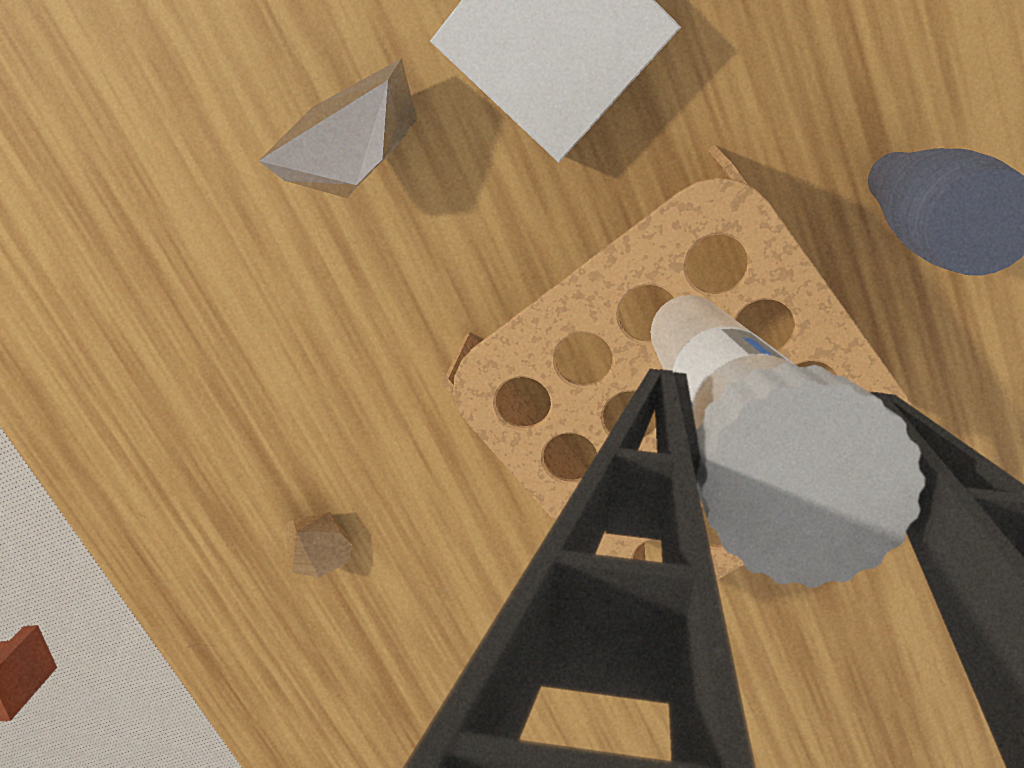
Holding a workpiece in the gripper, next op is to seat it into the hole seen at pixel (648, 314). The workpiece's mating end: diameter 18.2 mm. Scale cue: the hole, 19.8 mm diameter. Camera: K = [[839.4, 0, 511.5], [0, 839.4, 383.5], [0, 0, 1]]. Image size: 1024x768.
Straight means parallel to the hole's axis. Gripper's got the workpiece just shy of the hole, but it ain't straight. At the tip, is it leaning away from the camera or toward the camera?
Away

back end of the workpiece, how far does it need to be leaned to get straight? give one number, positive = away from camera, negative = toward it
+11°

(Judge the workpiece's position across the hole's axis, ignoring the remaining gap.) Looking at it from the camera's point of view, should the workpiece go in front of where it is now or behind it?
behind

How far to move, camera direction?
17.2 mm away from the camera.

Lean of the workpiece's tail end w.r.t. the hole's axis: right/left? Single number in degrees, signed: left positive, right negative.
-3

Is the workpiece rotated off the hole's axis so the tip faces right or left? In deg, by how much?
left, 3°
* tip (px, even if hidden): (687, 331)
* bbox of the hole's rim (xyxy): [618, 285, 678, 342]
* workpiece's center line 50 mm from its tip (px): (716, 368)
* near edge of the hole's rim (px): (642, 286)
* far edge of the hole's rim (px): (653, 341)
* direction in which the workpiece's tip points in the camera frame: [0.10, -0.20, 0.98]
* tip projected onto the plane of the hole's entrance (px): (668, 258)
